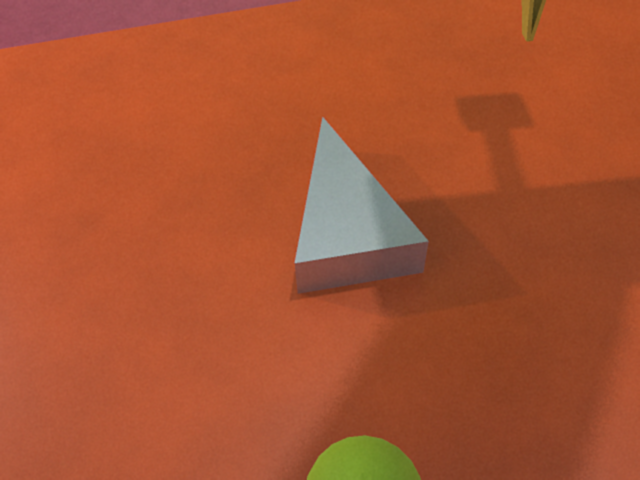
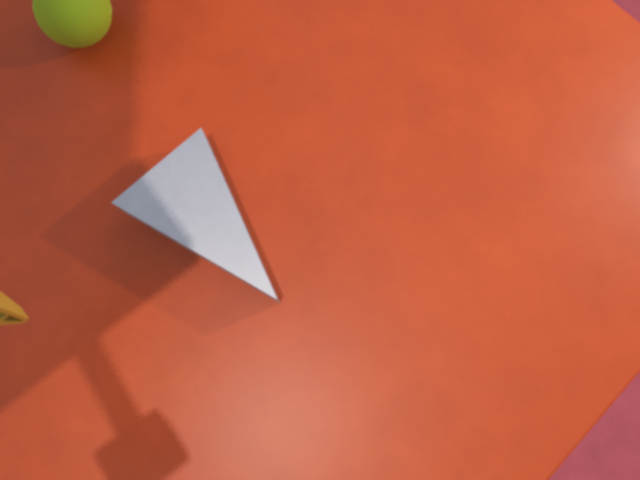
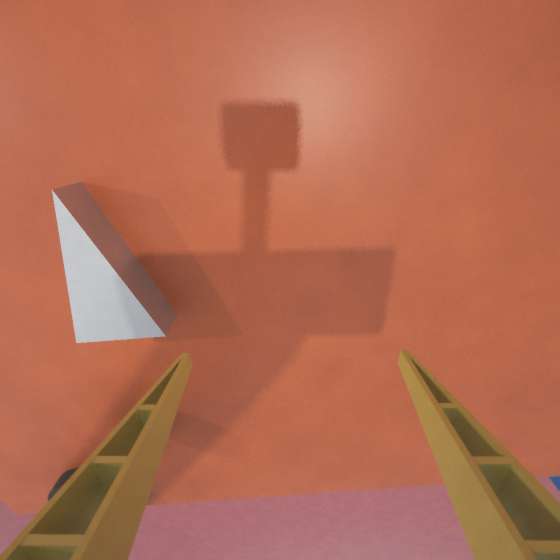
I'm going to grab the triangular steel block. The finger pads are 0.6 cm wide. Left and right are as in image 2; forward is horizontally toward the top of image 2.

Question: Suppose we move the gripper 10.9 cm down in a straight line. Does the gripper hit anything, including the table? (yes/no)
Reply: yes
